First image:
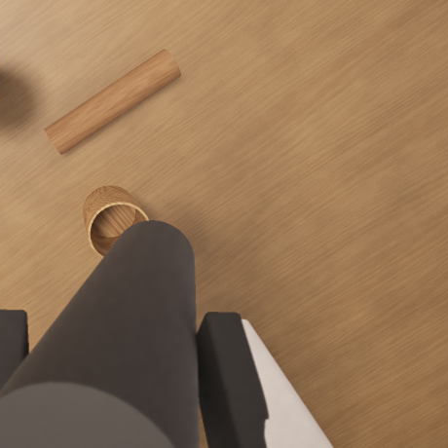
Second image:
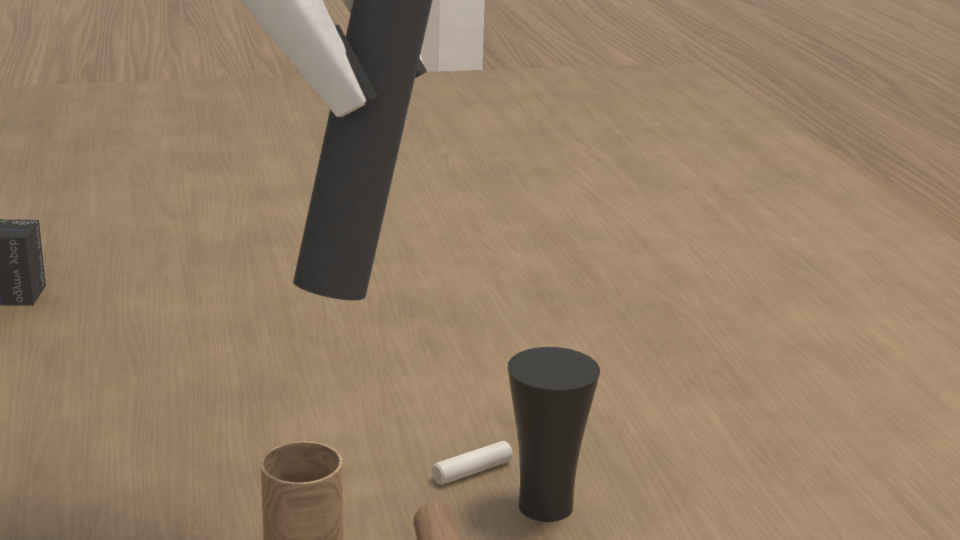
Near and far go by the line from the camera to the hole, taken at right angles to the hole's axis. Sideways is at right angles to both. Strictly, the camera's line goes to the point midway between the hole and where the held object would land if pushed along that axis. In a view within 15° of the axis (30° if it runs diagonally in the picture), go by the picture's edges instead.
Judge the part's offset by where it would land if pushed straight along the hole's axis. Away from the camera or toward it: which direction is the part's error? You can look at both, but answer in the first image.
Toward the camera.

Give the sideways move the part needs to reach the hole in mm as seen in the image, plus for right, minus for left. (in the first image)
-8 mm

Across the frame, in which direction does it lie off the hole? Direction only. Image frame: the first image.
right

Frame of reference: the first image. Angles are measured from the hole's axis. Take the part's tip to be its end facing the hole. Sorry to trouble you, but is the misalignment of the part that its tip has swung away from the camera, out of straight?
Yes

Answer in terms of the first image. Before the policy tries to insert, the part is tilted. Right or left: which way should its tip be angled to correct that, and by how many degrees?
Left, 11 degrees

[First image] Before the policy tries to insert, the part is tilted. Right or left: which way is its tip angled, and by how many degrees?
Right, 11 degrees
